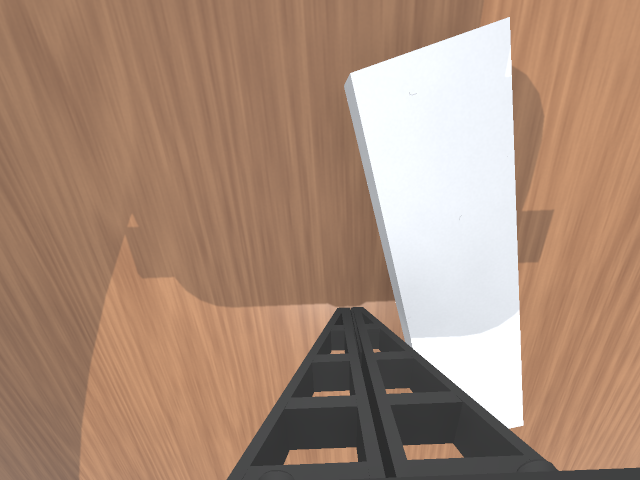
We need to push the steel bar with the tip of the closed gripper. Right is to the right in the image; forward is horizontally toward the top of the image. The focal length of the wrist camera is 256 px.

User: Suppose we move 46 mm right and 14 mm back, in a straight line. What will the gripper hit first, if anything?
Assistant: The steel bar
